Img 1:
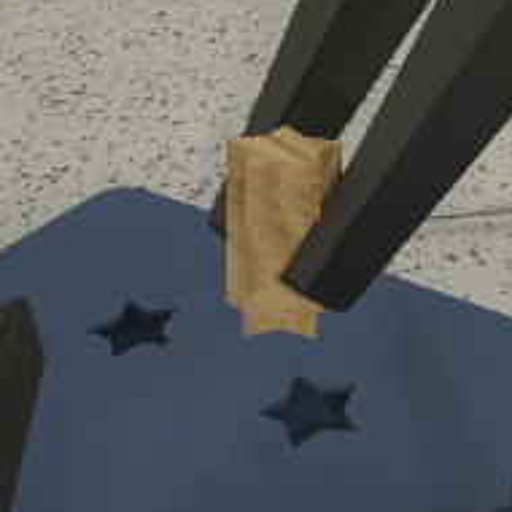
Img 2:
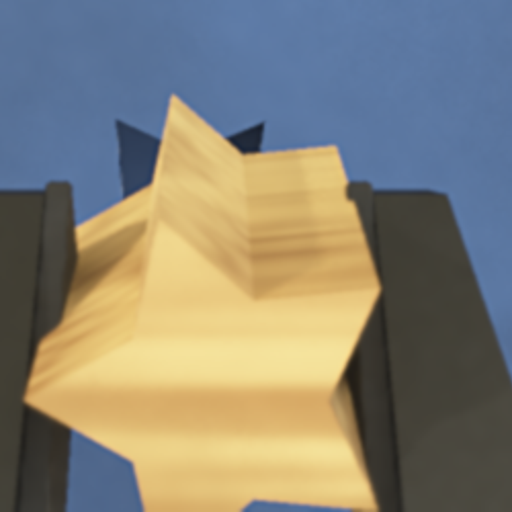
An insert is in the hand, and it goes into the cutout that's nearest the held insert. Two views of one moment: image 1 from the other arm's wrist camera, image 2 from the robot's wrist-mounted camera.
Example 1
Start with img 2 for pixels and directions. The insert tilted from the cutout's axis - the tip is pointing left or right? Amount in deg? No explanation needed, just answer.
left, 1°
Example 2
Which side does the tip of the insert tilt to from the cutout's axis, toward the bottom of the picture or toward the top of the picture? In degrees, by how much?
up, 8°
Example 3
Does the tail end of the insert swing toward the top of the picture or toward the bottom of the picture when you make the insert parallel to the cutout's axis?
up
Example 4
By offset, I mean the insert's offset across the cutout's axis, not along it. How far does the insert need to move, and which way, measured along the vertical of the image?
3.2 mm toward the bottom
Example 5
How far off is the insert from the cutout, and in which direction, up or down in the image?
3.2 mm up
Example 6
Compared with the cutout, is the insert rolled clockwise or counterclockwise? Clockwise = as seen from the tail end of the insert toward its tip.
clockwise
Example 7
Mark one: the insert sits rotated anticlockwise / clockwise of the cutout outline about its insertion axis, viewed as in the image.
clockwise
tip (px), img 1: (280, 311)
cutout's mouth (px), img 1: (311, 409)
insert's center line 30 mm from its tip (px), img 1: (283, 177)
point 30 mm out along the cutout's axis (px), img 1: (300, 295)
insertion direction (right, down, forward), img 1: [0.07, 0.89, 0.46]
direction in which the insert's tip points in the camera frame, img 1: [-0.03, 0.93, 0.38]
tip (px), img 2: (217, 229)
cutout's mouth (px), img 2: (188, 223)
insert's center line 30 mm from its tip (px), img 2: (219, 362)
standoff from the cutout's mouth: 26.0 mm
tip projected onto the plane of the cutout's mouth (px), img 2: (220, 190)
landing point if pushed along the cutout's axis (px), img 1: (291, 408)
